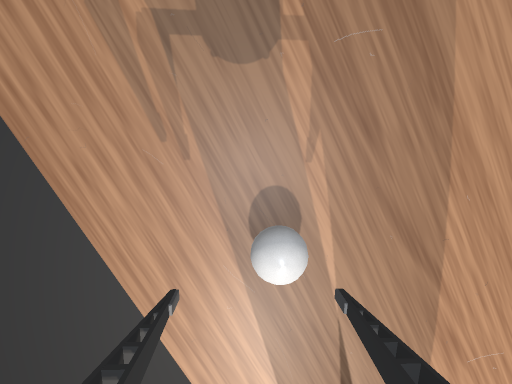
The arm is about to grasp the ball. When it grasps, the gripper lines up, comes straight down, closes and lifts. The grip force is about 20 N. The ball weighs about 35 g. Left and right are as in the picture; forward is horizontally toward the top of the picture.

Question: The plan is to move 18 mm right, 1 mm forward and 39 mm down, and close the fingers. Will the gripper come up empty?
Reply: Yes.

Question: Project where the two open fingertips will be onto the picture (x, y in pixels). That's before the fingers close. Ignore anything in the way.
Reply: [217, 261] and [338, 261]

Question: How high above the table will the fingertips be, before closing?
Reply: 43 mm

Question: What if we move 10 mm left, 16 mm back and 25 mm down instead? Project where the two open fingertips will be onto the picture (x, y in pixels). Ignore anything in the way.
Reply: [175, 294] and [306, 293]

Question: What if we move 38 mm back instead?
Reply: [183, 350] and [331, 347]

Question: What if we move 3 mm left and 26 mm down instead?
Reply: [185, 271] and [317, 271]

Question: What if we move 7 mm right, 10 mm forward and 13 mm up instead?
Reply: [185, 292] and [357, 291]

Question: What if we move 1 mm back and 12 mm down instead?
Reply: [184, 285] and [327, 284]

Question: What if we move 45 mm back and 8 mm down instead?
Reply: [186, 350] and [326, 347]

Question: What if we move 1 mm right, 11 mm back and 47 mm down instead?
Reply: [197, 270] and [312, 270]
